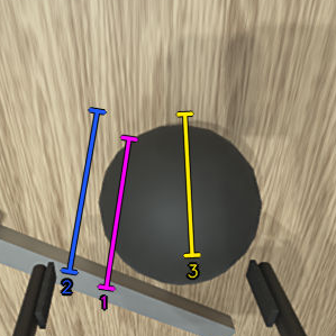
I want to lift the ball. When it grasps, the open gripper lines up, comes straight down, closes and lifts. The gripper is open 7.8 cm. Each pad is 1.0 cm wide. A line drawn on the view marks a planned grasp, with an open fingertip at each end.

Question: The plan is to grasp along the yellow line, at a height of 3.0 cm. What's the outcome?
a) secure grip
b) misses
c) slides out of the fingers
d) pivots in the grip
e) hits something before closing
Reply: a
